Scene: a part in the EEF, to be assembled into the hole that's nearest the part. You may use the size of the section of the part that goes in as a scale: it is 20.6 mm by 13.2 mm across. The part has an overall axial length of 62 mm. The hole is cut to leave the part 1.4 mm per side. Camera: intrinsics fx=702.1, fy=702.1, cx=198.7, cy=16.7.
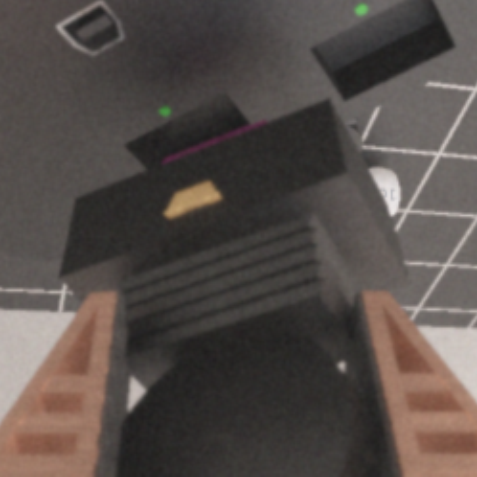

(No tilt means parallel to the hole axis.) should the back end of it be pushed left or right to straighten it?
right
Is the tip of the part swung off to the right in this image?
Yes.
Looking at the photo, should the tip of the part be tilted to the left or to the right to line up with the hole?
To the left.
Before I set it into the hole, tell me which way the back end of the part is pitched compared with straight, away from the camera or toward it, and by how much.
Toward the camera by 4°
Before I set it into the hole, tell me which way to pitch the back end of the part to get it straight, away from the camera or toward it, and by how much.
Away from the camera by 4°
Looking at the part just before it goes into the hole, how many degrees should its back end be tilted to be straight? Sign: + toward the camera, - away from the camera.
-4°
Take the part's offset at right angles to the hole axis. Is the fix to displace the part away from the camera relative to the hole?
Yes
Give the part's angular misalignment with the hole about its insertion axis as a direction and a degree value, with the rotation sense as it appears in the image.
clockwise 3 deg
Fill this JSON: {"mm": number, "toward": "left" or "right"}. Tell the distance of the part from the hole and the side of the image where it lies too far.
{"mm": 6.1, "toward": "right"}
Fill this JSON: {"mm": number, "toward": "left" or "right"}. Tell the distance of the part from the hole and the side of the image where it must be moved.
{"mm": 6.1, "toward": "left"}
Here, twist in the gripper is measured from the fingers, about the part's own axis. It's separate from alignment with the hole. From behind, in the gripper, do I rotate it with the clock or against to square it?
with
